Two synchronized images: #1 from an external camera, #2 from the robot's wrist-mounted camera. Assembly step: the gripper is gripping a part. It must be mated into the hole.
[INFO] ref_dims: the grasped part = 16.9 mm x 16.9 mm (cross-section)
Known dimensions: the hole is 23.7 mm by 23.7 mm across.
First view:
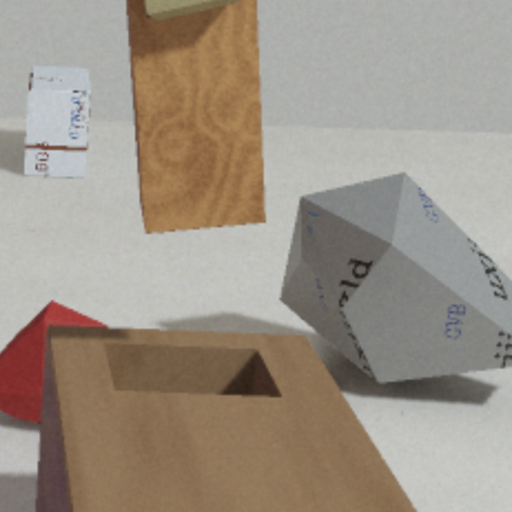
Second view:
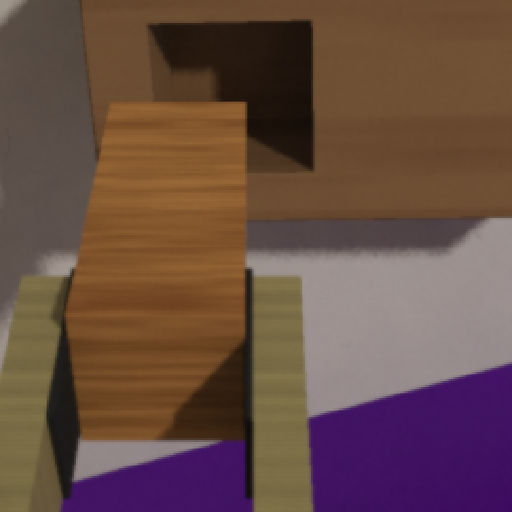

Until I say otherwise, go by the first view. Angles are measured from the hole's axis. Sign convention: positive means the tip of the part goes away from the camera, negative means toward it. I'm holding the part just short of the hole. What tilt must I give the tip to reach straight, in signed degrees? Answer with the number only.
-4
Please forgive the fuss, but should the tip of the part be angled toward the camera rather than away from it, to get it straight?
Yes
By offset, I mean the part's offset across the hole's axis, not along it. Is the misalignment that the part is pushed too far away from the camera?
Yes
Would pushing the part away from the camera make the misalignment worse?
Yes
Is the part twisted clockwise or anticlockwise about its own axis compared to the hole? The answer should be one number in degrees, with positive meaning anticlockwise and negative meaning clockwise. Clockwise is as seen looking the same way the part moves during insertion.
-2
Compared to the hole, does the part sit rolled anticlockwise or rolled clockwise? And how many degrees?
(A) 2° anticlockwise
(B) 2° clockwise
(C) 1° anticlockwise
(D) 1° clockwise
B
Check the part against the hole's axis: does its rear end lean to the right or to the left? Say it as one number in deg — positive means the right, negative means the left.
-8
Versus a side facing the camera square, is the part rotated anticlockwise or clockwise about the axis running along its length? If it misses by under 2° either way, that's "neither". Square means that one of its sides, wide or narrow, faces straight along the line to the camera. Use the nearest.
anticlockwise
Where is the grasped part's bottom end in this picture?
[200, 213]
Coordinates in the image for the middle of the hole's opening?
[189, 368]
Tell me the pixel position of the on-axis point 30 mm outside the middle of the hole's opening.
[207, 166]
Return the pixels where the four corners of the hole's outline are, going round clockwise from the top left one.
[103, 343], [257, 349], [282, 397], [114, 390]
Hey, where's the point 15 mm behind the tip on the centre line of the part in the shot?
[195, 110]
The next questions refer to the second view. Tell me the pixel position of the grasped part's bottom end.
[180, 158]
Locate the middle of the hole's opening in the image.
[232, 99]
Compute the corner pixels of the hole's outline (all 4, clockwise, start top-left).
[146, 23], [312, 19], [314, 171], [158, 173]
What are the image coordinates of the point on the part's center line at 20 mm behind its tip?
[171, 252]
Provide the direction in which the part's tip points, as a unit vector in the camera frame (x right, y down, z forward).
[0.00, -0.57, 0.82]
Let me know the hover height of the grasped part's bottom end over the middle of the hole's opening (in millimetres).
22.1
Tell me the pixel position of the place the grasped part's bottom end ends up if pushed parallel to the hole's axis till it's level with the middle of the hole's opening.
[196, 98]
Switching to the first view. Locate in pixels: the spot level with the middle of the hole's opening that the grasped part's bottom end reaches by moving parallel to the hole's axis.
[187, 358]
